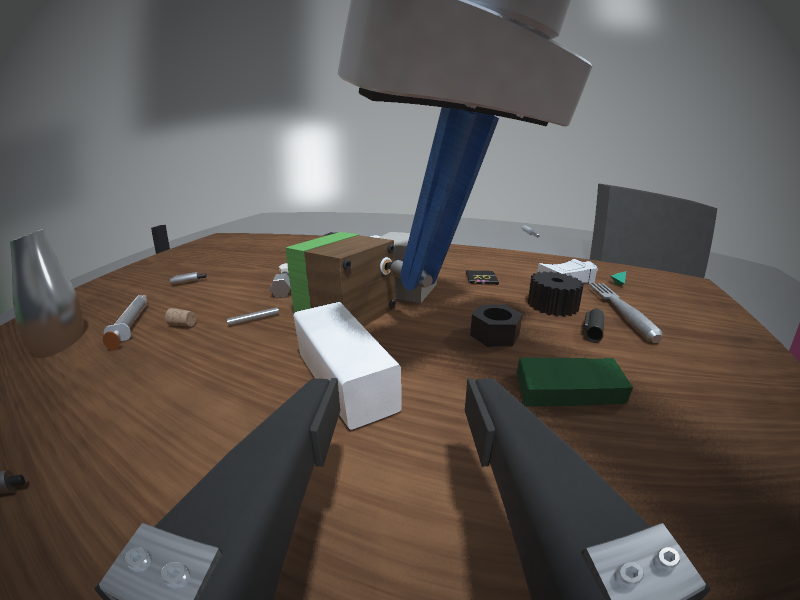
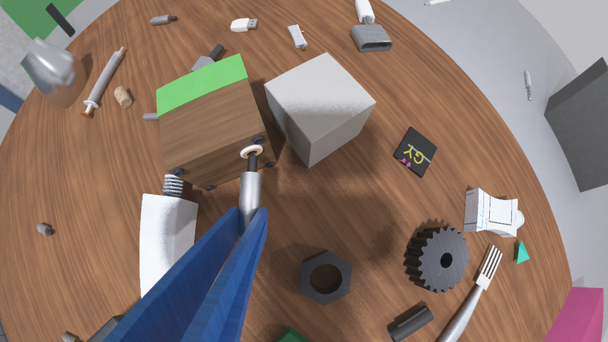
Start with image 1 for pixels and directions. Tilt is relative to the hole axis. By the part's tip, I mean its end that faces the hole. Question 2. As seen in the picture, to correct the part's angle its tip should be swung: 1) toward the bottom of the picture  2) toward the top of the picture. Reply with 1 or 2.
1
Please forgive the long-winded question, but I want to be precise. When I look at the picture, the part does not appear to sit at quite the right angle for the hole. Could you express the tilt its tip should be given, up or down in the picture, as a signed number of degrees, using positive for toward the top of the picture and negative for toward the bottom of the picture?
-7°
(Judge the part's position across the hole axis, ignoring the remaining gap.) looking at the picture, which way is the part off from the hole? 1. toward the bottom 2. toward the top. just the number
2
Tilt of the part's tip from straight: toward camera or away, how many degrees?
Away, 21°
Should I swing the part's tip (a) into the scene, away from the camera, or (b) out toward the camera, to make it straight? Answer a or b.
b
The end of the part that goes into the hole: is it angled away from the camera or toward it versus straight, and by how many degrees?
Away from the camera, 21°
